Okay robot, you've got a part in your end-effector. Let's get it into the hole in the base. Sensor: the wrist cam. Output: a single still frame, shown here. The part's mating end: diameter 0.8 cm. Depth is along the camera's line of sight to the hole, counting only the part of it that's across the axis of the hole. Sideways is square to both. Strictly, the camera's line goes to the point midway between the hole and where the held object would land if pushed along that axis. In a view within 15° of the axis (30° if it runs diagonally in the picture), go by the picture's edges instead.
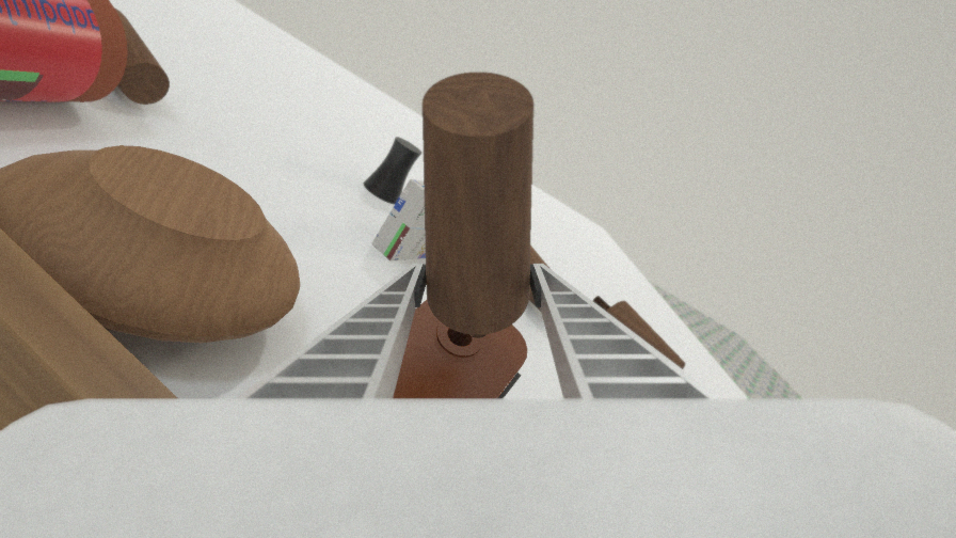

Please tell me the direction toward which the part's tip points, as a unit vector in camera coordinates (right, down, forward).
[0.00, 0.64, 0.77]

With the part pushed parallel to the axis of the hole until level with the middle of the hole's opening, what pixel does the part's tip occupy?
(466, 348)

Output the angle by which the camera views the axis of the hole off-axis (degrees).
38.3 degrees

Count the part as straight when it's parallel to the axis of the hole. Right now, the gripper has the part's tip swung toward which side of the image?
Right

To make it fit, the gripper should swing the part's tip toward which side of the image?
Left

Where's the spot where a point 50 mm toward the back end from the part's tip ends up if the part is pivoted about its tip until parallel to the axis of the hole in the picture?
(537, 226)

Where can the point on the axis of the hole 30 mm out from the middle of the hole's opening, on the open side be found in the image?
(488, 283)

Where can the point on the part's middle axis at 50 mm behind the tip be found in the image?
(478, 225)

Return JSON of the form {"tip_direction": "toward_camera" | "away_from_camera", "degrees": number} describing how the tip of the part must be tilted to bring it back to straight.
{"tip_direction": "toward_camera", "degrees": 10.1}

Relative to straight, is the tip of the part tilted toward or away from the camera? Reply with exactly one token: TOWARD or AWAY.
AWAY

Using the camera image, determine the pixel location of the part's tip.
(478, 328)

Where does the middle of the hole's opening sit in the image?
(460, 334)

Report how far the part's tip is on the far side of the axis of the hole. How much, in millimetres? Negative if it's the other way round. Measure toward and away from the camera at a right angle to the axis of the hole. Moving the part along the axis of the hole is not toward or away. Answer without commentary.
-4.2

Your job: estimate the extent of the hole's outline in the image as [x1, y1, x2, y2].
[447, 324, 472, 345]

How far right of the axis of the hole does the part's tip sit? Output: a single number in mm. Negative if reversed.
+4.3

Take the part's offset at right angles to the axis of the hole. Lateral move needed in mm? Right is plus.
-4.3 mm
